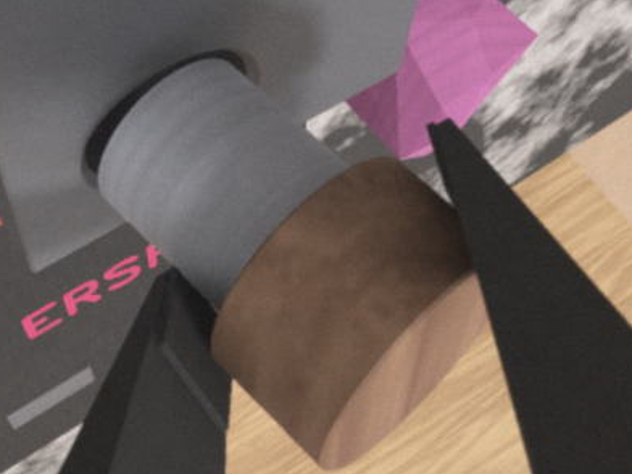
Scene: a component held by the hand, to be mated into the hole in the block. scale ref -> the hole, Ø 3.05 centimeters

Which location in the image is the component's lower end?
(171, 133)

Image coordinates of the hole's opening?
(173, 122)

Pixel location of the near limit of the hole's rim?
(147, 85)

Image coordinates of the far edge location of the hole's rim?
(195, 154)

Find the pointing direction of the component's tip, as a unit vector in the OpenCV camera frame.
[-0.70, -0.59, 0.40]

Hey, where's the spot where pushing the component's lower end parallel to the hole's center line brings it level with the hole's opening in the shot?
(158, 115)

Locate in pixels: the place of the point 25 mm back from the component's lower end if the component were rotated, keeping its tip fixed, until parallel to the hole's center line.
(259, 257)

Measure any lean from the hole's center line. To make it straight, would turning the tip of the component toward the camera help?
Yes

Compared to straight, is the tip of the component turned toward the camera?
No

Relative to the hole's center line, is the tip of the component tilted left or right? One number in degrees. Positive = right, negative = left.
-10.6

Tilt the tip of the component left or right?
Right

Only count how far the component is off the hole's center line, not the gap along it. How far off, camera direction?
5.3 mm too close to the camera.

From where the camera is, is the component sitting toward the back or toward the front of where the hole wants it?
front

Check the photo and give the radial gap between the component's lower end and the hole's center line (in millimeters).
5.5 mm
